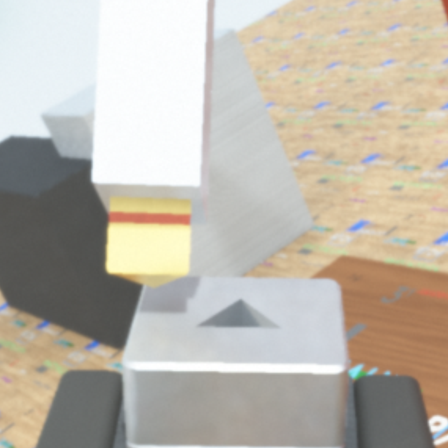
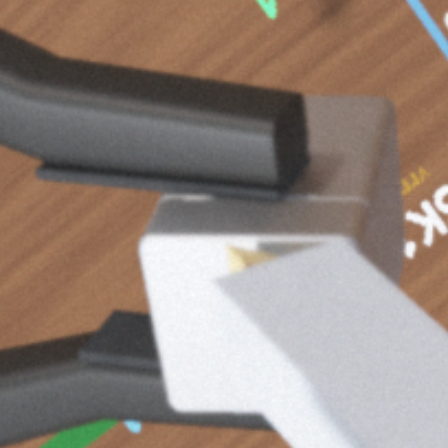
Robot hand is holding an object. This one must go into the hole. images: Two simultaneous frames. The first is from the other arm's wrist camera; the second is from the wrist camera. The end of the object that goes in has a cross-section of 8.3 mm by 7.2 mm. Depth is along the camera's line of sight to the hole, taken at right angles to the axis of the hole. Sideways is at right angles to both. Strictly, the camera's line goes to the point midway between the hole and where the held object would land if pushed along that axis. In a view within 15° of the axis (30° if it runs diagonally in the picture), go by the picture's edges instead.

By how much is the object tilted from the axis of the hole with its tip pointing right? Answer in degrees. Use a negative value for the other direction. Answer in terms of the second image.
-32

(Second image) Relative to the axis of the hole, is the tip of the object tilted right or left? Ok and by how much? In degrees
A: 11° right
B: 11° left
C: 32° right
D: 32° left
D

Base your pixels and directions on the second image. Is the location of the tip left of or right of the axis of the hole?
Left

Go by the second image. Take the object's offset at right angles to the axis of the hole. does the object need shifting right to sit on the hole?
yes

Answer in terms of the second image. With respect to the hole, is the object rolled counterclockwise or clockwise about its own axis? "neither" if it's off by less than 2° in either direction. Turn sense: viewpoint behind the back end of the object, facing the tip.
neither

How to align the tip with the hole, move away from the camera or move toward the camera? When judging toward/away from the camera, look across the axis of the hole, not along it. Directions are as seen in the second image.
Away

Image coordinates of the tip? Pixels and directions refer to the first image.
[149, 278]

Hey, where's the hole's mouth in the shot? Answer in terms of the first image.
[239, 317]

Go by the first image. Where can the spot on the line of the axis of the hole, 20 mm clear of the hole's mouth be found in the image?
[239, 128]

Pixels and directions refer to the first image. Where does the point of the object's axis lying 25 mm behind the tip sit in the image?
[159, 49]

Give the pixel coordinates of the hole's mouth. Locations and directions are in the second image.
[260, 329]

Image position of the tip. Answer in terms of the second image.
[250, 271]

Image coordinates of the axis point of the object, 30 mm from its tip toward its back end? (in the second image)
[389, 410]

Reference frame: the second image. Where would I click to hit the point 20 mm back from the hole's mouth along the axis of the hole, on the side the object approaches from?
[226, 435]

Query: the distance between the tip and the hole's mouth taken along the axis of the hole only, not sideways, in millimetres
4 mm

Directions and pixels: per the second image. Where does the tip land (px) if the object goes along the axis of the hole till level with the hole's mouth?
[256, 253]

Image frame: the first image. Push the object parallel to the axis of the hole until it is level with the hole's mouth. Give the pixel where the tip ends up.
[151, 312]
